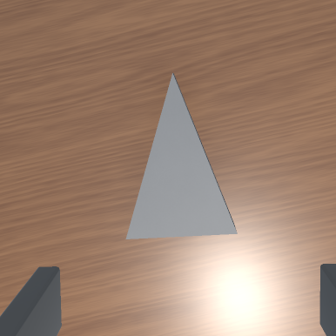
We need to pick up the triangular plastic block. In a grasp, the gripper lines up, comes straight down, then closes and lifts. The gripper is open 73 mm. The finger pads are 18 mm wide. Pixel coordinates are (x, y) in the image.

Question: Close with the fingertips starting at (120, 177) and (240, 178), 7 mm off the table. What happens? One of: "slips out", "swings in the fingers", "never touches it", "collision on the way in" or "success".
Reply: success
